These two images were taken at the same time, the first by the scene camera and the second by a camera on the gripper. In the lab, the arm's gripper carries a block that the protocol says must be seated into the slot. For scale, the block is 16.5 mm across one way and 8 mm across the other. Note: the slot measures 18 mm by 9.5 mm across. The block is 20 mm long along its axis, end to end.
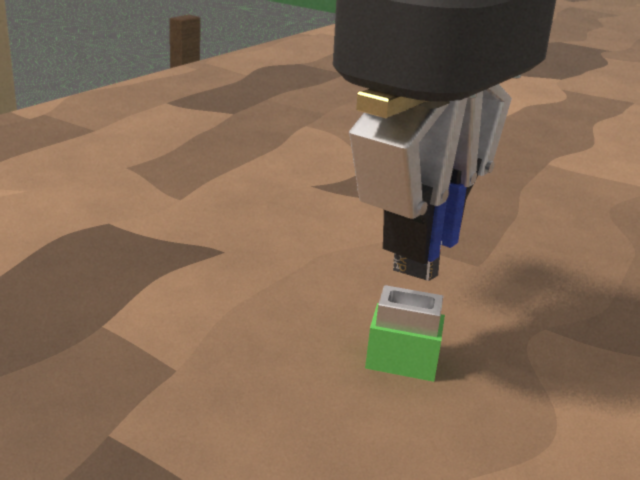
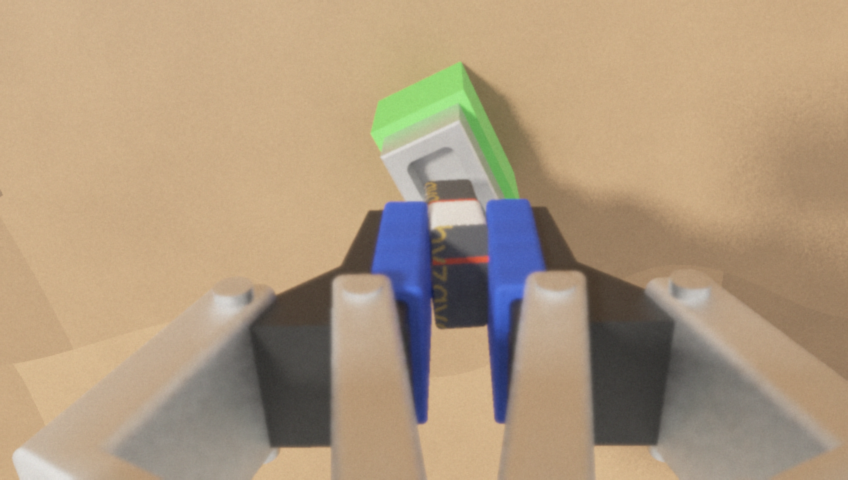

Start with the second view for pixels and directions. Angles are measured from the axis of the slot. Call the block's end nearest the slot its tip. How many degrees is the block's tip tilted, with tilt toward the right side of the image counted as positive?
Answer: -4°
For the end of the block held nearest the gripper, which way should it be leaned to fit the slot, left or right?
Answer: left
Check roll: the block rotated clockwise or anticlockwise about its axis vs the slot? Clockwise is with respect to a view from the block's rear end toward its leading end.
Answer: Clockwise
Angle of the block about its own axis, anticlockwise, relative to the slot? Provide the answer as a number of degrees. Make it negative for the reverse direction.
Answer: -24
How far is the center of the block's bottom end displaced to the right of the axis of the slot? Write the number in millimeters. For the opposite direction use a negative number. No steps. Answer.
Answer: 0
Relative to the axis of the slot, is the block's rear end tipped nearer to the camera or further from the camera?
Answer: Nearer
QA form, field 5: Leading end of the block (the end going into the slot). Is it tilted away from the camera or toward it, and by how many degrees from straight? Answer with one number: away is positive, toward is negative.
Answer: 6°
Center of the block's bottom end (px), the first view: (415, 272)
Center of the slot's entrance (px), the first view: (411, 299)
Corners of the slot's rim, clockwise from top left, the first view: (390, 289), (435, 297), (433, 309), (387, 301)
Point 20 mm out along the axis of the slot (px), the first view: (418, 255)
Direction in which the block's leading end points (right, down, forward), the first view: [-0.04, 0.94, 0.34]
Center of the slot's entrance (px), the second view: (448, 195)
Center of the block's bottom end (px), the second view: (449, 226)
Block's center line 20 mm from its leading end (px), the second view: (460, 276)
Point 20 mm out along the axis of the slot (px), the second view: (449, 248)
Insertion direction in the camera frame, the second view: [0.02, -0.48, 0.88]
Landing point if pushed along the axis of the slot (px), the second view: (448, 195)
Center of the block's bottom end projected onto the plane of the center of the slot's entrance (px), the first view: (411, 299)
